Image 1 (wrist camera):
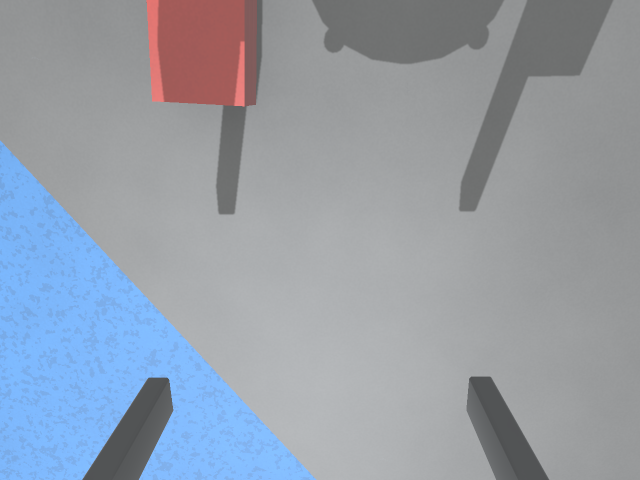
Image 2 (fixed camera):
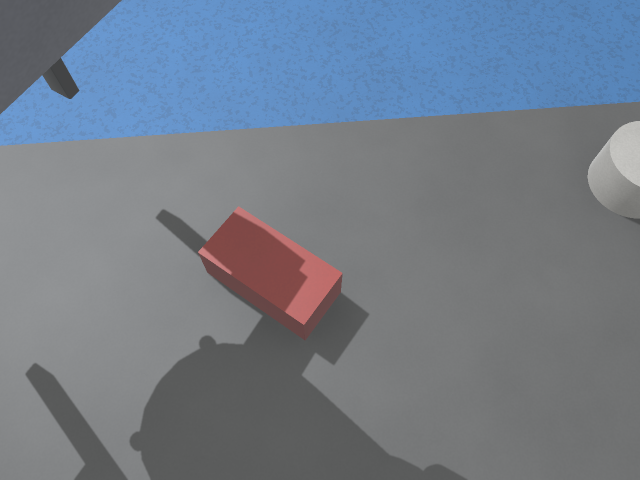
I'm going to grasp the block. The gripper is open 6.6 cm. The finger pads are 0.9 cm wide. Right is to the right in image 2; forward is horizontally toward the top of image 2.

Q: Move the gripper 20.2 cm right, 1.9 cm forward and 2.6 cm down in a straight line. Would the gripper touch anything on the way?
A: No.
